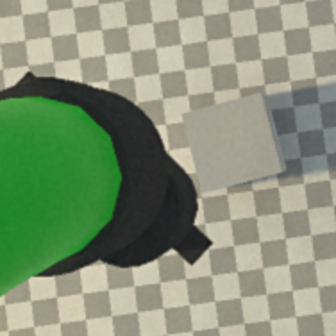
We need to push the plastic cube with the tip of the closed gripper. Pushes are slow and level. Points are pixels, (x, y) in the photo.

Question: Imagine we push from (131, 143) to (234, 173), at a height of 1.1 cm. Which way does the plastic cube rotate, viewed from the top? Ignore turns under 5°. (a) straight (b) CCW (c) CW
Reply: b
